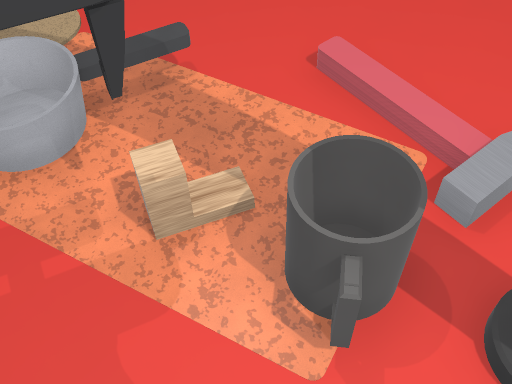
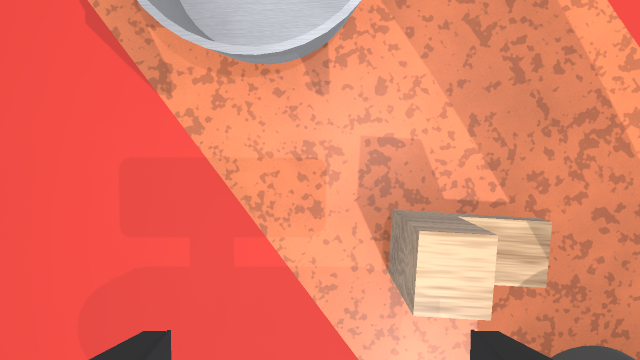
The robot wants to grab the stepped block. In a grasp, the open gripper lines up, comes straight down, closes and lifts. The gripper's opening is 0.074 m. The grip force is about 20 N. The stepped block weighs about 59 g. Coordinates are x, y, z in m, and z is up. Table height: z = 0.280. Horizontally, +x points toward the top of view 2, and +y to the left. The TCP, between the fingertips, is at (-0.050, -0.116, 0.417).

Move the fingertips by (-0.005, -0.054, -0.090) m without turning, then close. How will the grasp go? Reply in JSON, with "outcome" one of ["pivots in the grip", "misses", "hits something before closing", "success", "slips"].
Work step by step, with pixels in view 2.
Open fingertips: (358, 272) and (521, 272)
Their height above the table: 0.046 m
Way in: clear.
The fingers overlap it by 0.020 m from their tips.
Width at the pads: 0.032 m
Once gripped, the pads press on it head-on.
Weight: about 59 g
Center of mass: (450, 254), 0.012 m horizontally from the middle of where it's gripped
The pads can hold that.
Answer: {"outcome": "success"}

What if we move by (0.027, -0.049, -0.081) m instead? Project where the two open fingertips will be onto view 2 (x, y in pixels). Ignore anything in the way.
(349, 206) and (521, 206)

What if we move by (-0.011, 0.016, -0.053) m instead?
(178, 317) and (377, 317)

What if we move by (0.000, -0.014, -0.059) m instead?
(261, 282) and (455, 282)
